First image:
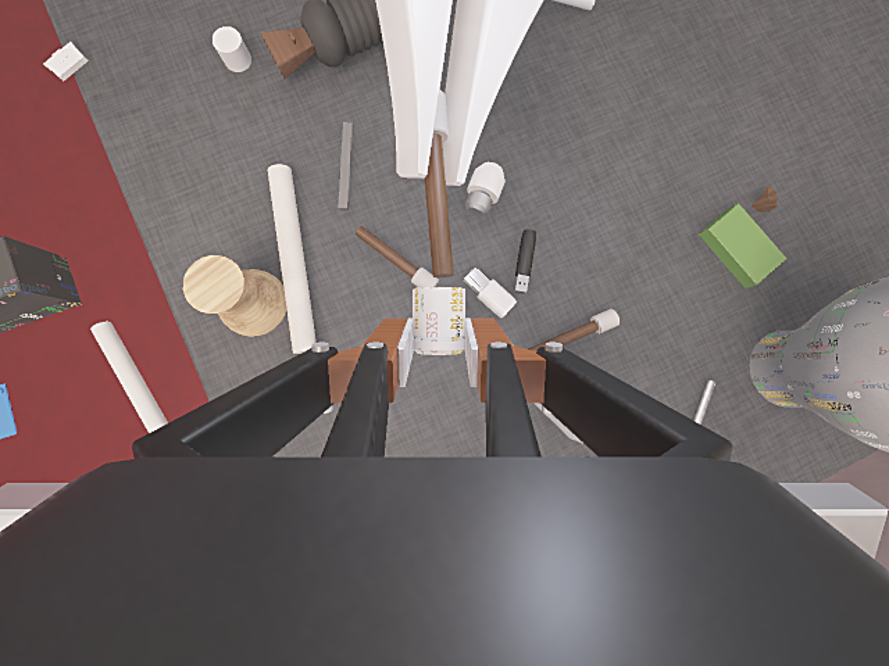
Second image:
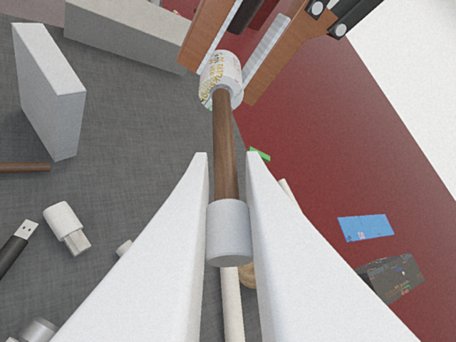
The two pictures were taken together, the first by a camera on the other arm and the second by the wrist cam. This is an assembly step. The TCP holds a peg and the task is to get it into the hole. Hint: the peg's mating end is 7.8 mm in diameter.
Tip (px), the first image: [443, 275]
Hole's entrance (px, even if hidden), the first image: [439, 289]
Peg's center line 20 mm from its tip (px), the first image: [438, 222]
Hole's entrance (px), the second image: [221, 95]
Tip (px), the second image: [221, 95]
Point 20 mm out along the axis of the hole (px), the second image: [221, 124]
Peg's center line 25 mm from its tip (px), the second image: [223, 141]
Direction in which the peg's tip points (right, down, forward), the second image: [-0.04, -0.82, 0.57]
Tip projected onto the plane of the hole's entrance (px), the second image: [221, 89]
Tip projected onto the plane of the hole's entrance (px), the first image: [443, 288]
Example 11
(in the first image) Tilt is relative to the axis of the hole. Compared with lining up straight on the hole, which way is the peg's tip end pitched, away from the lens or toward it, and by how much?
Toward the lens, 4.3°
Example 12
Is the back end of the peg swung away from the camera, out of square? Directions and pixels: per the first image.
Yes
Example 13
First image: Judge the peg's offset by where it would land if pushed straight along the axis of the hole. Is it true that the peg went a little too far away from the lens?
No
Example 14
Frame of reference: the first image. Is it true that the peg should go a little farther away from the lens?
Yes
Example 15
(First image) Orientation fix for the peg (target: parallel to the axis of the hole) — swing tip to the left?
Yes
